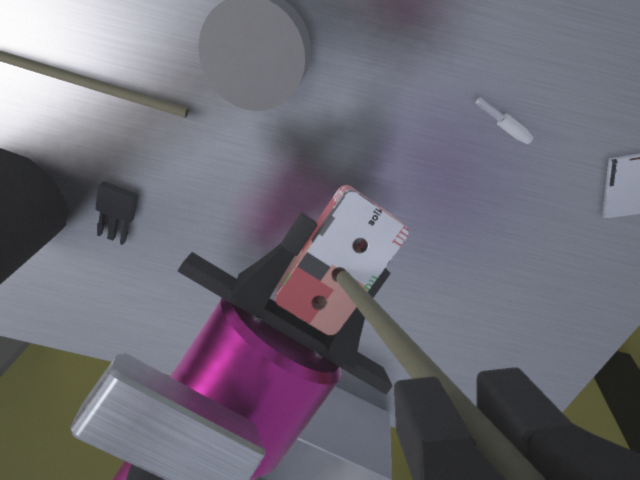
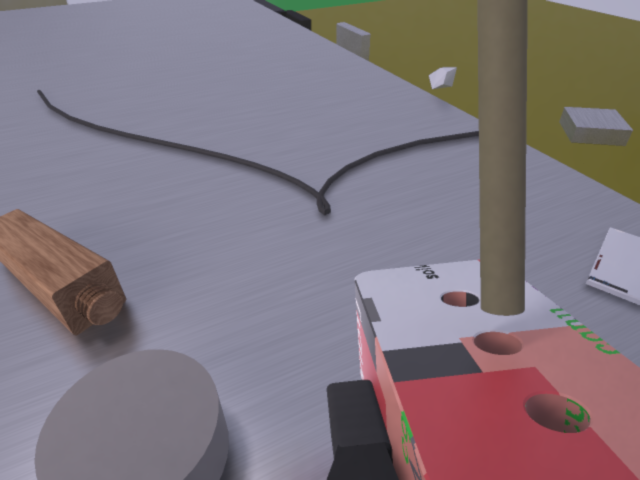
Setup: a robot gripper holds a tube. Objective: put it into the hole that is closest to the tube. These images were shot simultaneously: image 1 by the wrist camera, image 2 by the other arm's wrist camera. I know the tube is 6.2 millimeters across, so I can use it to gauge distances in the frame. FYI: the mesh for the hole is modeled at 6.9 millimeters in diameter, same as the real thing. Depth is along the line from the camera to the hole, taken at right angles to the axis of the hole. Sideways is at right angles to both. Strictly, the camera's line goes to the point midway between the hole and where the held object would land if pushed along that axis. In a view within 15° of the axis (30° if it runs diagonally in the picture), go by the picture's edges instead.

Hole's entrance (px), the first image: (339, 274)
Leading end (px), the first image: (343, 278)
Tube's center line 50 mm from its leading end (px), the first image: (375, 314)
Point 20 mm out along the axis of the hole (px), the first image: (344, 290)
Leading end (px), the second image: (502, 308)
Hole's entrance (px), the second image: (497, 341)
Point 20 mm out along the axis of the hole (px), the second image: (503, 215)
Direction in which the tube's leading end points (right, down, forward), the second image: [0.08, 0.98, 0.18]
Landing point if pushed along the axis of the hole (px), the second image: (500, 337)
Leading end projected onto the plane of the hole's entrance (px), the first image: (342, 274)
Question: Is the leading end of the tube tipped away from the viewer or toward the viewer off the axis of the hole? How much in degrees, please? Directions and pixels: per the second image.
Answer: Toward, 7 degrees
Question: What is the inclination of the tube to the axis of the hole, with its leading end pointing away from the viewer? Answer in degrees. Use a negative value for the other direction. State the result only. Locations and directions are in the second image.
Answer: -7
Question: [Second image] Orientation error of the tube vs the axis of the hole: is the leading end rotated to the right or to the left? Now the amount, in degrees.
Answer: Right, 2 degrees
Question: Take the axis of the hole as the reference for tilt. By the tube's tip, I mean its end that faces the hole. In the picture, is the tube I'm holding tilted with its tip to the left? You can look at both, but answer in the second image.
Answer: No
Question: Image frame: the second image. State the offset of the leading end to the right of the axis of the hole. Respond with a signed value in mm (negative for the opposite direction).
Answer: 0
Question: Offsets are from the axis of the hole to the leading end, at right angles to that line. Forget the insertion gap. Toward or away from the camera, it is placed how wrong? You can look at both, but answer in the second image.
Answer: Too far away from the camera
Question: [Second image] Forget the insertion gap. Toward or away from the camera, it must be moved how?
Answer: Toward the camera
